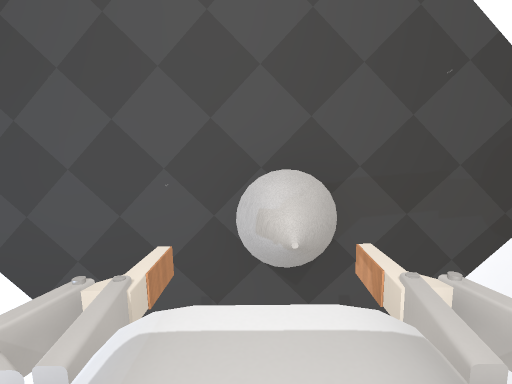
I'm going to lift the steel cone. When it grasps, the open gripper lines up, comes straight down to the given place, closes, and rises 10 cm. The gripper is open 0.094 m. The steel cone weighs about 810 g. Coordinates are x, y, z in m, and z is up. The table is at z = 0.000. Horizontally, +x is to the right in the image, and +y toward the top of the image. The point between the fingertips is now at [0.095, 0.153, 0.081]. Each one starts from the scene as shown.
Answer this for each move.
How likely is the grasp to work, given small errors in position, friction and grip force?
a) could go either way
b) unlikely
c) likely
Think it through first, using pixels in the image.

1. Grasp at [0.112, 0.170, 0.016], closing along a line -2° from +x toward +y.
Open fingertips: [222, 200] and [352, 205]
Their height above the table: 0.016 m
Way in: clear.
The fingers overlap it by 0.034 m from their tips.
They meet a corner or a slope.
That's too steep for friction to hold.
Answer: b

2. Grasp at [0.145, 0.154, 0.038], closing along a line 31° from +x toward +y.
Open fingertips: [278, 267] and [406, 198]
Their height above the table: 0.038 m
Way in: clear.
The fingers overlap it by 0.012 m from their tips.
They only catch its edge, so the first finger pushes it aside.
Answer: b
